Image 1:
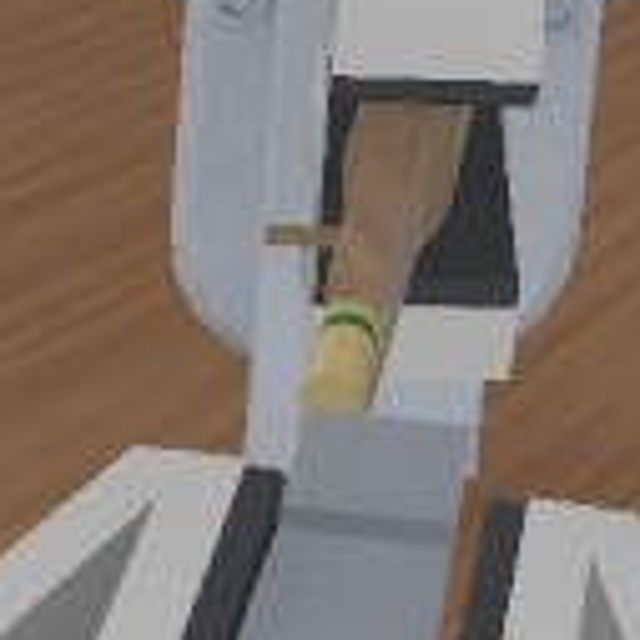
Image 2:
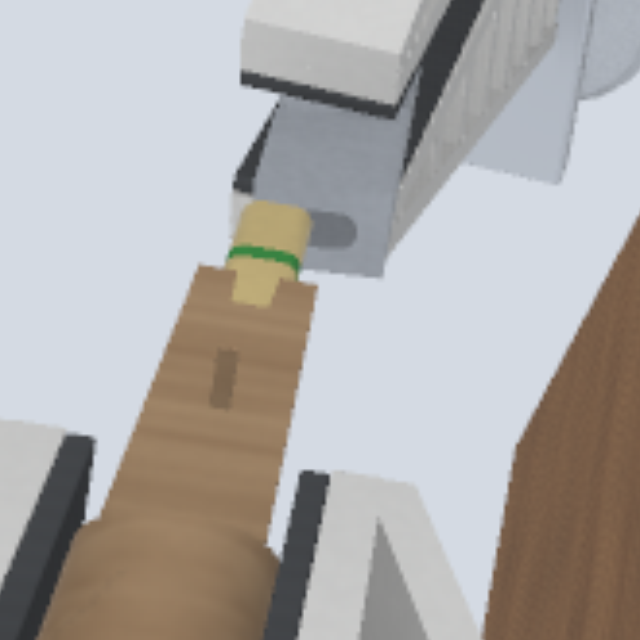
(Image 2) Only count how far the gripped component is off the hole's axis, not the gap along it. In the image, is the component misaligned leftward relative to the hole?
Yes

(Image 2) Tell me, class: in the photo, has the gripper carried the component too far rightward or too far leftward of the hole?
It has carried it too far leftward.

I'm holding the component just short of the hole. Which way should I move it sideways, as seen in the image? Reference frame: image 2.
Right.

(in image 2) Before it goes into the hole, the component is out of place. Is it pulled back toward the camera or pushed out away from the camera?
Pulled back

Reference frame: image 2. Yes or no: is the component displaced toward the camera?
Yes

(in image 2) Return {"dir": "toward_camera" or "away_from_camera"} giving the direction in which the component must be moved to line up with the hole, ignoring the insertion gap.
{"dir": "away_from_camera"}
